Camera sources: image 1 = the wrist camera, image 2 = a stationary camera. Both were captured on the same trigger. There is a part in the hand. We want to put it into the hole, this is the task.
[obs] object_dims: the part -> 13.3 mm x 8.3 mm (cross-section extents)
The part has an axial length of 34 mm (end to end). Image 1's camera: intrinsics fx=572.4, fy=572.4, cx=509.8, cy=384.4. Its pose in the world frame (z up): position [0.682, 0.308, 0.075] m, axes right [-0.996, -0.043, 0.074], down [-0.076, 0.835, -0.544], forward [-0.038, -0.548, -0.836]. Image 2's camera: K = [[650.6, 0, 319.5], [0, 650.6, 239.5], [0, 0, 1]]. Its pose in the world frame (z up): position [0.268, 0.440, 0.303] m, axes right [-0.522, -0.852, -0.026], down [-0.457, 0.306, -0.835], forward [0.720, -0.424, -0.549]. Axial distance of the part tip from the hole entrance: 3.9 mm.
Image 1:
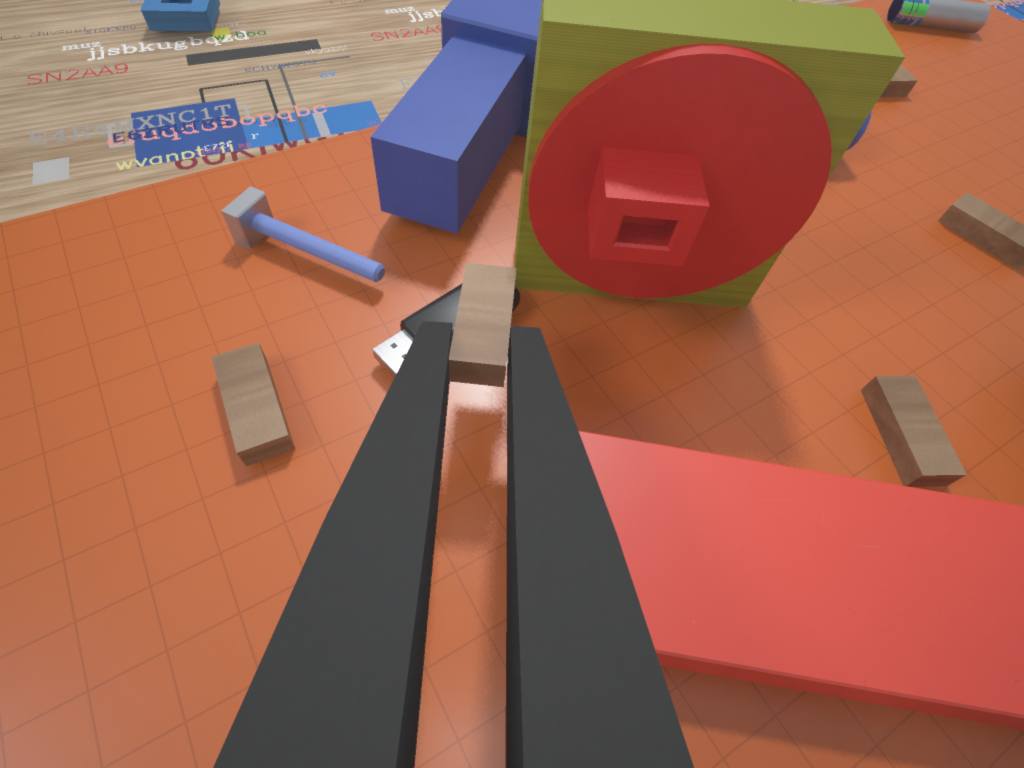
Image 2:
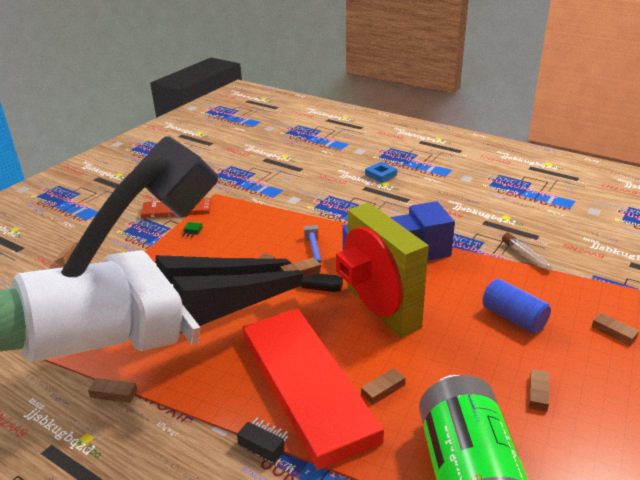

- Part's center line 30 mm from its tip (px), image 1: x=478, y=361
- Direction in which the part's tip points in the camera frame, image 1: [0.08, -0.79, 0.61]
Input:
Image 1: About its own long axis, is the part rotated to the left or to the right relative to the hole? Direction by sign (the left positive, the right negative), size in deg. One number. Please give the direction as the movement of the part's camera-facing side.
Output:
0
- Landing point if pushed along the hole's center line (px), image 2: x=320, y=263
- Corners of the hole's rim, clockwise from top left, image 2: x=339, y=262, x=348, y=269, x=348, y=278, x=339, y=270
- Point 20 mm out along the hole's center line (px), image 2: x=324, y=277
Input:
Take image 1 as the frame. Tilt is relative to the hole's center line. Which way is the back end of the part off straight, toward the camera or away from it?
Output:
Toward the camera, by 4°.
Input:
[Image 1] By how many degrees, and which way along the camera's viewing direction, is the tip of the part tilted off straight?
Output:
4° away from the camera
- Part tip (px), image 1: x=490, y=276
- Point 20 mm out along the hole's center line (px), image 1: x=653, y=292
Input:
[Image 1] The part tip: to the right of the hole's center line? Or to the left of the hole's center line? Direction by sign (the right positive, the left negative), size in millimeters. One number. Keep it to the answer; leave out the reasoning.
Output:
-40.8
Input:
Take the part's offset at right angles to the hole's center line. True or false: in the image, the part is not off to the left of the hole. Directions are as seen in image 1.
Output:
False
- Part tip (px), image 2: x=317, y=264
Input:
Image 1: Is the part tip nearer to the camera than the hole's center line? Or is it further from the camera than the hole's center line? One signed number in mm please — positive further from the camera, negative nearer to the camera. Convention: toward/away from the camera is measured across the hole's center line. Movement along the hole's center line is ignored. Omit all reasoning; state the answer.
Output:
9.5
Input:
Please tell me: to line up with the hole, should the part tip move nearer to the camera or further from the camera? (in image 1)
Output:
Nearer
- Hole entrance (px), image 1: x=646, y=233
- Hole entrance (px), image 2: x=344, y=270
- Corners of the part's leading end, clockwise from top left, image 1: x=466, y=262, x=516, y=267, x=513, y=290, x=465, y=285
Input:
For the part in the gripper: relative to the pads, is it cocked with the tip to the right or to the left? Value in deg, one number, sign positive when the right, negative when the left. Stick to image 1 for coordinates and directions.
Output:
4
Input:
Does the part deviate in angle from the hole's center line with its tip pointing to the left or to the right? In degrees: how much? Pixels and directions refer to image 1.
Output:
Right, 1 degree
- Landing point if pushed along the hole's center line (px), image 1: x=491, y=266
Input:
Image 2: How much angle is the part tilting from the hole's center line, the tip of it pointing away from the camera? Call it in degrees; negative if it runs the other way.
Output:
1
